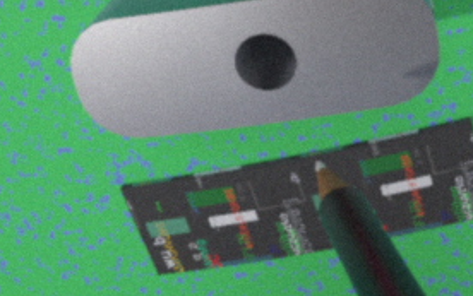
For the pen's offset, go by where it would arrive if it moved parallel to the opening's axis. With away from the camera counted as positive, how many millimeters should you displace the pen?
-2.7 mm

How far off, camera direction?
2.7 mm too far from the camera.

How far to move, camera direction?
2.7 mm toward the camera.

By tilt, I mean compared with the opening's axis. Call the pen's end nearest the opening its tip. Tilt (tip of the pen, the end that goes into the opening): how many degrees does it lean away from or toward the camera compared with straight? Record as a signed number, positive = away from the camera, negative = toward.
8°

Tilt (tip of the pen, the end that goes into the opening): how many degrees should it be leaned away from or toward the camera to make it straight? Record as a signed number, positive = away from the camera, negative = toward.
-8°

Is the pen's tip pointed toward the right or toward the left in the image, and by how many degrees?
Toward the left, 14°

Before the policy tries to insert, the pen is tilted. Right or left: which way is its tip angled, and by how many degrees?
Left, 14 degrees

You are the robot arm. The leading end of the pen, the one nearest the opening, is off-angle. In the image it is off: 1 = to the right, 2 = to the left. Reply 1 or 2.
2

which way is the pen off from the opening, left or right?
right
